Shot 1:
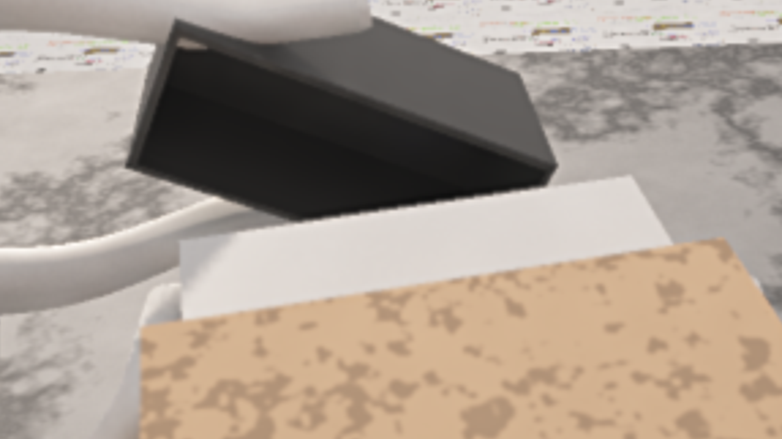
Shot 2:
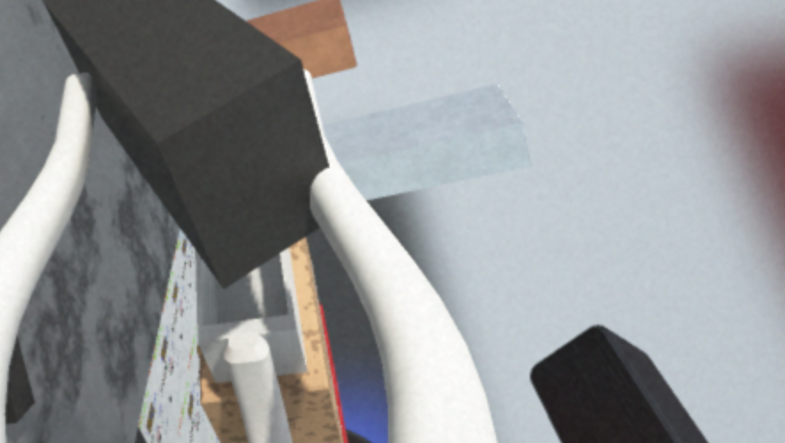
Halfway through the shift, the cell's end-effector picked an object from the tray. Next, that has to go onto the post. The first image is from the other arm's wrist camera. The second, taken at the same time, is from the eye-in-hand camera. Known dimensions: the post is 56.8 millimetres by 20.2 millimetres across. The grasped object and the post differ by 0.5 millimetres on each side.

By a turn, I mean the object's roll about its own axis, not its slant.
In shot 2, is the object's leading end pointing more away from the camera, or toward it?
Away
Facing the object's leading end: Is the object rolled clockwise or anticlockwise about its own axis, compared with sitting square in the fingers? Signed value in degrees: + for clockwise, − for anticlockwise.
+25.9
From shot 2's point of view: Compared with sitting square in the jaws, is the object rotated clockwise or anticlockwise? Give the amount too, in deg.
Anticlockwise, 25.9°
